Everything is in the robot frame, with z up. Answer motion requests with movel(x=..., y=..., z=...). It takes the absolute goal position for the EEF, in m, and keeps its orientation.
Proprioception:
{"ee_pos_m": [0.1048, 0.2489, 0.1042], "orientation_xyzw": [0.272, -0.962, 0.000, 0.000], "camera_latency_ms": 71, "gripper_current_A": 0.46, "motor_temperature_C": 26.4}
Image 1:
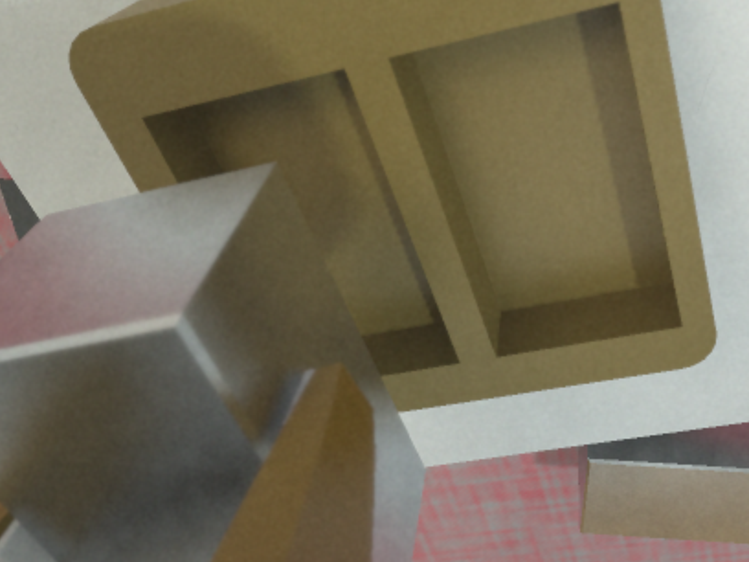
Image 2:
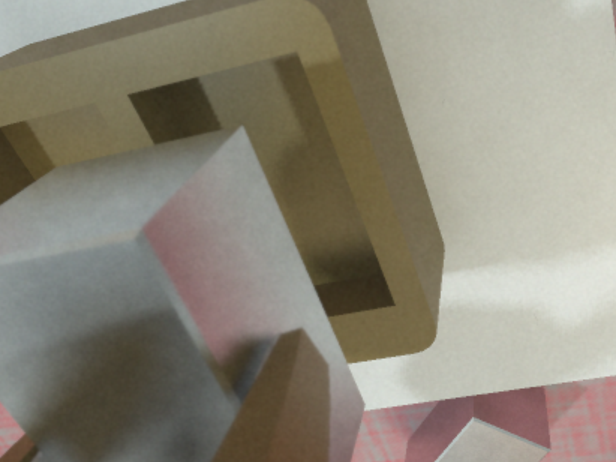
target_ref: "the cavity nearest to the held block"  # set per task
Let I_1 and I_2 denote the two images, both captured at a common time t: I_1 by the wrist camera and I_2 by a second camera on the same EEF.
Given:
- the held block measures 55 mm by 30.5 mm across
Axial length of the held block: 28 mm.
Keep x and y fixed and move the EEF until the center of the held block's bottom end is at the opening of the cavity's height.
movel(x=0.1048, y=0.2489, z=0.0784)
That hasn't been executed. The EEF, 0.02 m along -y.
movel(x=0.1048, y=0.2289, z=0.1042)
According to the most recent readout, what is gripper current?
0.46 A
